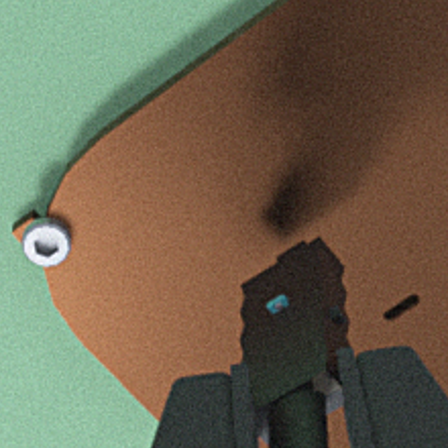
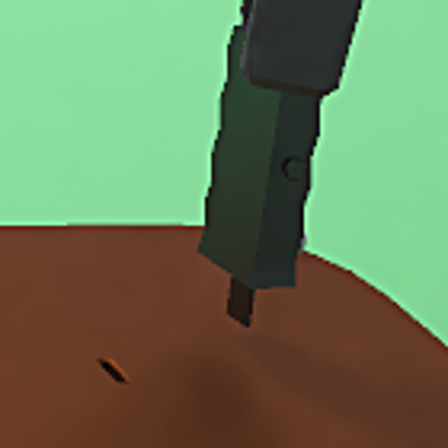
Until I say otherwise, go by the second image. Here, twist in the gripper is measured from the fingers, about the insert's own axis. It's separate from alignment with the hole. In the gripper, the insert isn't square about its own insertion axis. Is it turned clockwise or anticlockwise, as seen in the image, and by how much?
anticlockwise, 29°
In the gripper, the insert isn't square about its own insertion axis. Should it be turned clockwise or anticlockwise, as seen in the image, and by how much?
clockwise, 29°
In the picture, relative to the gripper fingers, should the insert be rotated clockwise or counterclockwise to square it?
It should be rotated clockwise.
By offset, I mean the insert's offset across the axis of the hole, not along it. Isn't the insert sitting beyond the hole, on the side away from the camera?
Yes
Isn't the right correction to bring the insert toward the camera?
Yes
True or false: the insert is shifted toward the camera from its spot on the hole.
False
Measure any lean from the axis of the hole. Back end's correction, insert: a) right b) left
a
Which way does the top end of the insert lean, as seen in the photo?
Left
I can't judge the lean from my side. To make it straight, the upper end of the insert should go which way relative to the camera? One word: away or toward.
toward
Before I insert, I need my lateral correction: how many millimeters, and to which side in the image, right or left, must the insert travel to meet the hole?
10.0 mm, left
